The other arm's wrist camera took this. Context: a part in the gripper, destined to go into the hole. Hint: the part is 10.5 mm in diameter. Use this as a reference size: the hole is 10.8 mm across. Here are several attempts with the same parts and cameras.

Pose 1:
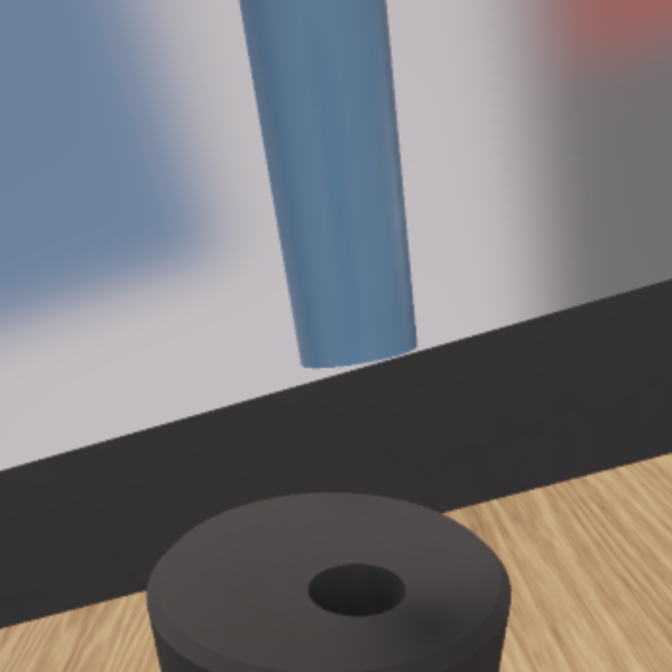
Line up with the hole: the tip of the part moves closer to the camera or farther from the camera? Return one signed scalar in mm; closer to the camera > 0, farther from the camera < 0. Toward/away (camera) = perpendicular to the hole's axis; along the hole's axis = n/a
0.0

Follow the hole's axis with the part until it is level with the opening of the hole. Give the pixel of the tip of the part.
(356, 588)

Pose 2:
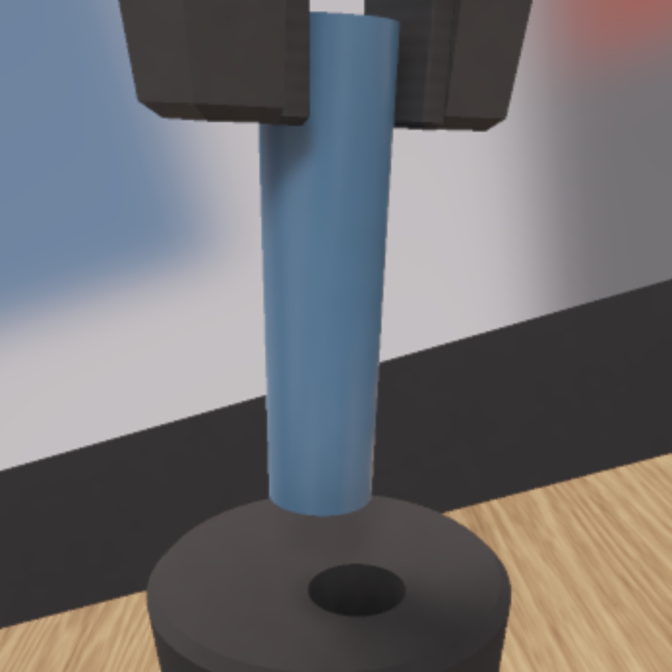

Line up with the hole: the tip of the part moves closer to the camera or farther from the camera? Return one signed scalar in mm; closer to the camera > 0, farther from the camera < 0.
+1.8

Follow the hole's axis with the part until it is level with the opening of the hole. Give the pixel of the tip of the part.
(322, 580)

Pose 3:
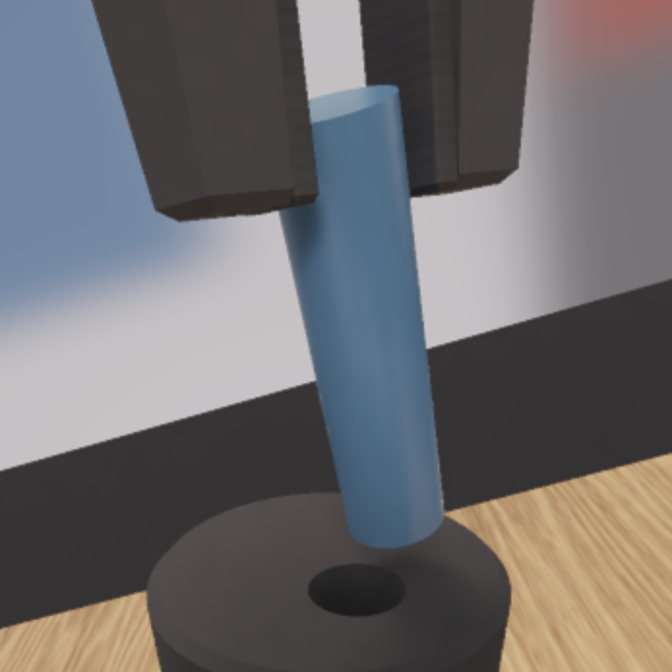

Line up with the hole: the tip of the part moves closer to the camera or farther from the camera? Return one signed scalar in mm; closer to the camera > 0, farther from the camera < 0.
+4.2

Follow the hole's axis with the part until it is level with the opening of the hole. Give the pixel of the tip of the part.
(393, 570)

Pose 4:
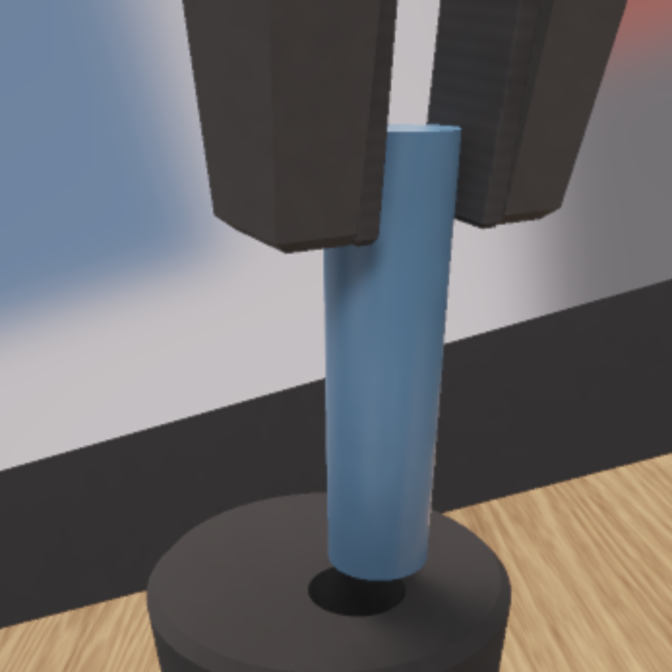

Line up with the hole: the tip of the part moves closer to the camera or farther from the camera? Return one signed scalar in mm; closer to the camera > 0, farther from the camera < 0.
+0.1

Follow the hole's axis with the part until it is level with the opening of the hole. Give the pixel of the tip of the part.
(376, 588)

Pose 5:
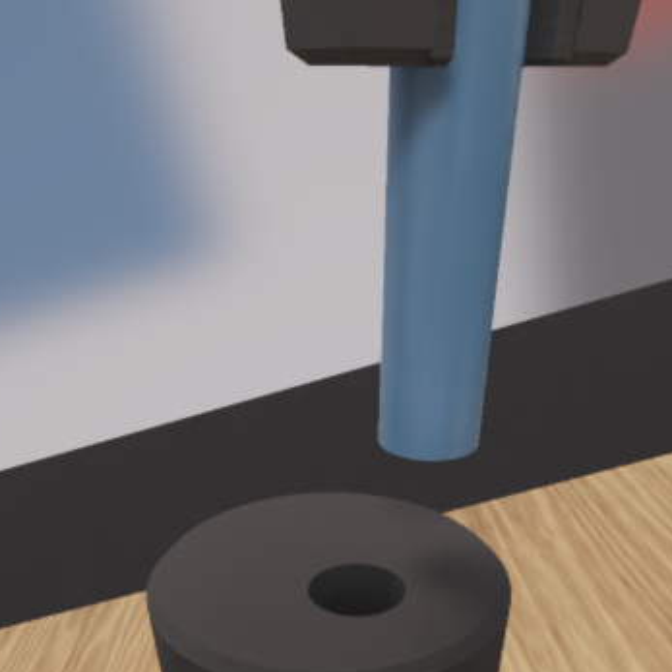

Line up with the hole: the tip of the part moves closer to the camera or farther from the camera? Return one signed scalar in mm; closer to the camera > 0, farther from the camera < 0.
+7.6

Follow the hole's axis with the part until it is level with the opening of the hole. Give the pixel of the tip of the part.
(419, 556)

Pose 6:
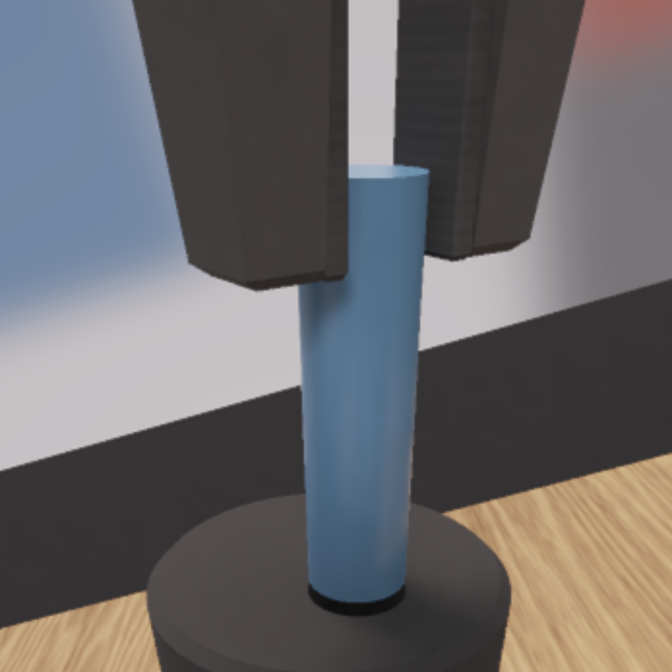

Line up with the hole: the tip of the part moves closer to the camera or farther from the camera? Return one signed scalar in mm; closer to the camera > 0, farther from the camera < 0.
0.0

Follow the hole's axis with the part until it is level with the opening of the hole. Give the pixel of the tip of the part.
(356, 588)

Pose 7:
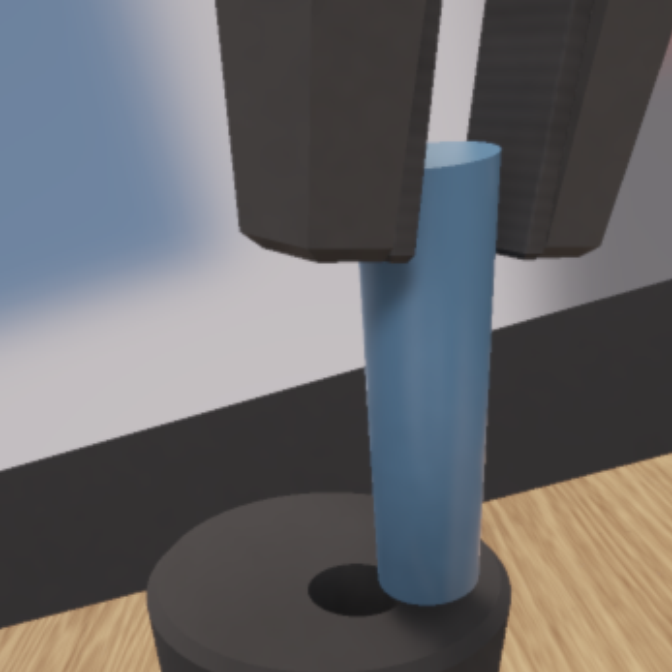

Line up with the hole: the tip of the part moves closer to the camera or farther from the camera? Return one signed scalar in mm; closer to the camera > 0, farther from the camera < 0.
-1.7

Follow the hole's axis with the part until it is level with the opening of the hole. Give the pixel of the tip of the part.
(426, 600)

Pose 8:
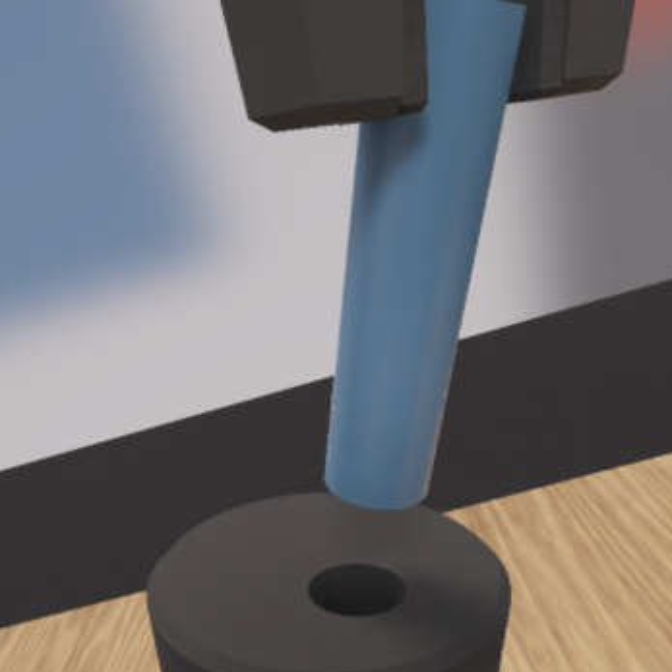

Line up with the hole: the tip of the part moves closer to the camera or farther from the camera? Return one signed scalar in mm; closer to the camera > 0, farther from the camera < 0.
+1.4

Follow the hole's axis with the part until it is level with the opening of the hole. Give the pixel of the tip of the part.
(373, 582)
